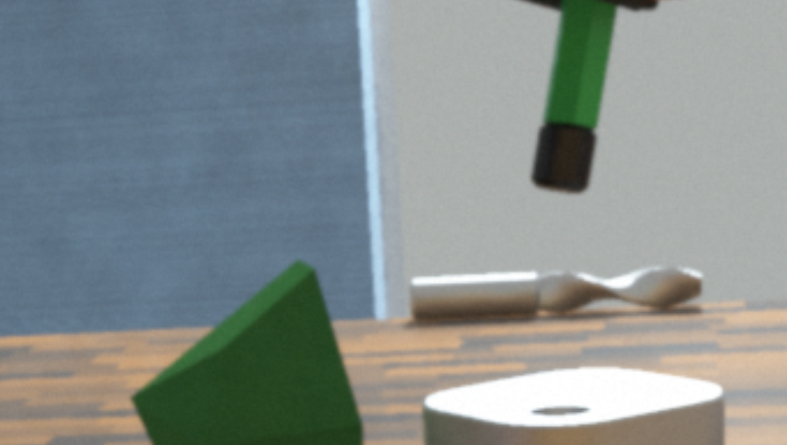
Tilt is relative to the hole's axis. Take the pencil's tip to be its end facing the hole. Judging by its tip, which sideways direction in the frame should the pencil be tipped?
Right
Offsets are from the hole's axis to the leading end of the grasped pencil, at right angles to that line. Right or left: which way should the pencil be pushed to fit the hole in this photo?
It should be pushed to the left.
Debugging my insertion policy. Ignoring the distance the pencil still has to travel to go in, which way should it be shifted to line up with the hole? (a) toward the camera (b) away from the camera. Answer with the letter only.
a
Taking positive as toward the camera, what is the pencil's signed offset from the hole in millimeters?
-3.5 mm
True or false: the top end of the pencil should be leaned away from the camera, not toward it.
False
